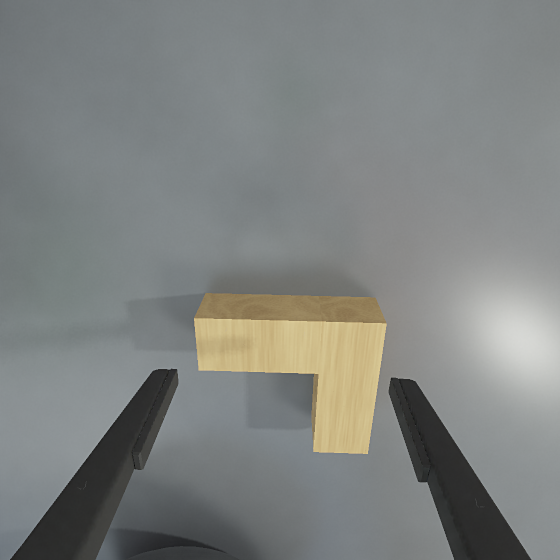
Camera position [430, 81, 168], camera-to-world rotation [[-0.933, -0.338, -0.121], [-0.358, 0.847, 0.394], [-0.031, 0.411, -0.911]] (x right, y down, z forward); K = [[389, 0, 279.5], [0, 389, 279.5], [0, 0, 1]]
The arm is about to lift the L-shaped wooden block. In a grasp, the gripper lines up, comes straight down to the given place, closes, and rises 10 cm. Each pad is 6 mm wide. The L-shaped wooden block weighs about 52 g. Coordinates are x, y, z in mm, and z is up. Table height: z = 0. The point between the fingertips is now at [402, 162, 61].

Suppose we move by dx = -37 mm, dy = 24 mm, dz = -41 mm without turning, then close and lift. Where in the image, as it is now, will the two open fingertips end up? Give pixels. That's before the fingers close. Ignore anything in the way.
[263, 384] and [416, 390]

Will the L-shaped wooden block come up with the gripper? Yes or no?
Yes
